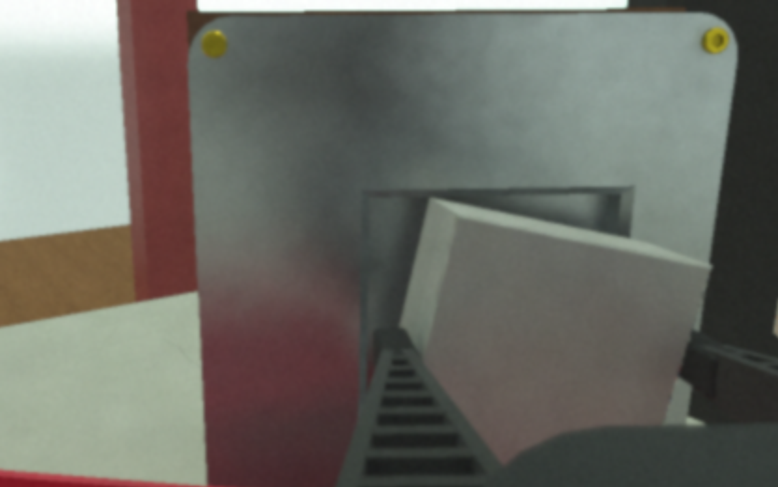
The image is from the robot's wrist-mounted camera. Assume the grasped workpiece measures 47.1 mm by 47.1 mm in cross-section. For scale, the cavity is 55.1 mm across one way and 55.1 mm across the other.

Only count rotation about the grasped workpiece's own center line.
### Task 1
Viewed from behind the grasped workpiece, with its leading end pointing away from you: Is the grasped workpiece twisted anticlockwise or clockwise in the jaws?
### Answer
clockwise
